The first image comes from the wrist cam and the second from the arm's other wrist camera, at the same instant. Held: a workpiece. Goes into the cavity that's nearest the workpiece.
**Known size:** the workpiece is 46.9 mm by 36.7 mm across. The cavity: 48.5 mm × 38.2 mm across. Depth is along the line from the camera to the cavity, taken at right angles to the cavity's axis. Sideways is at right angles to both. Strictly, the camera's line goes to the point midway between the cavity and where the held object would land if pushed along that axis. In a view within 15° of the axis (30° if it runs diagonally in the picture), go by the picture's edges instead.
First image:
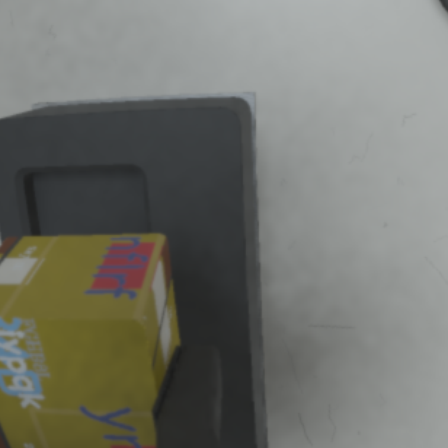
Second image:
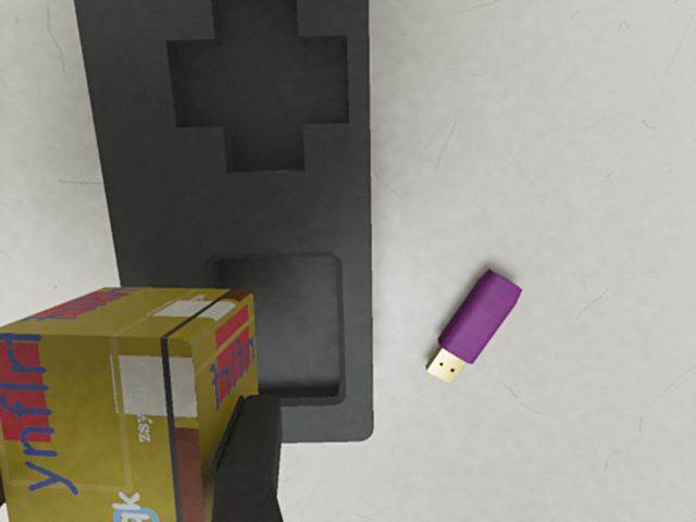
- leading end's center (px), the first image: x=98, y=330
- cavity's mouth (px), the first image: x=86, y=253
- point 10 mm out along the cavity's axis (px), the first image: x=73, y=267
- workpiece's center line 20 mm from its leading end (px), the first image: x=77, y=388
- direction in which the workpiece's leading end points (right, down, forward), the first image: [-0.11, -0.35, 0.93]
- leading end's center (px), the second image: x=182, y=384
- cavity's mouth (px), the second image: x=277, y=333
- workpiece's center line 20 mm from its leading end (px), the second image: x=134, y=431
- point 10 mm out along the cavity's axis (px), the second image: x=272, y=347
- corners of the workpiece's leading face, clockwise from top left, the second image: x=98, y=286, x=253, y=289, x=262, y=478, x=119, y=469
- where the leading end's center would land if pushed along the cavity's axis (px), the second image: x=223, y=323
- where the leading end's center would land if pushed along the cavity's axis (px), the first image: x=141, y=266
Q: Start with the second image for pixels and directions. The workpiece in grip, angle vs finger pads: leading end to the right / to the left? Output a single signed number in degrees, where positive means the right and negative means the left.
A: 6.0
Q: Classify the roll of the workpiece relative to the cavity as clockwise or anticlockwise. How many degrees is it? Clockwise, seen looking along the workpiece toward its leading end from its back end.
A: 0.7° clockwise
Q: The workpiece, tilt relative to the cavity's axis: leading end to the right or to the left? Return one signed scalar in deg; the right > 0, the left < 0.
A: 7.5
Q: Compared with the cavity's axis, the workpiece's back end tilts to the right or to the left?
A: left
